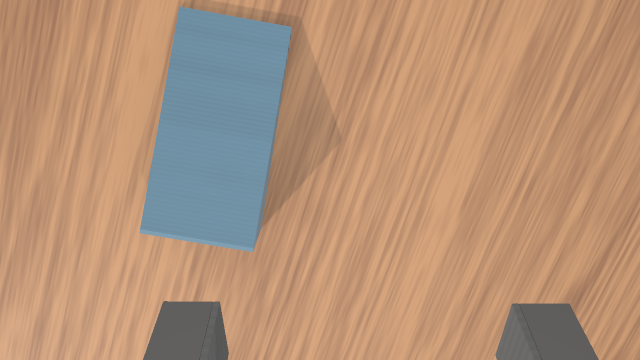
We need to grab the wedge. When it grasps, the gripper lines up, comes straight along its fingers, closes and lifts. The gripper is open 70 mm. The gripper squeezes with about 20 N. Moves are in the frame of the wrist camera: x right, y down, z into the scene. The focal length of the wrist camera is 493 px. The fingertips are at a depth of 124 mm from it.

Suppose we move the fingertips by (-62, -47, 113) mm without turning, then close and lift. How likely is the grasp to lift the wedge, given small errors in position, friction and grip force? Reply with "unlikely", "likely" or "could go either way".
likely
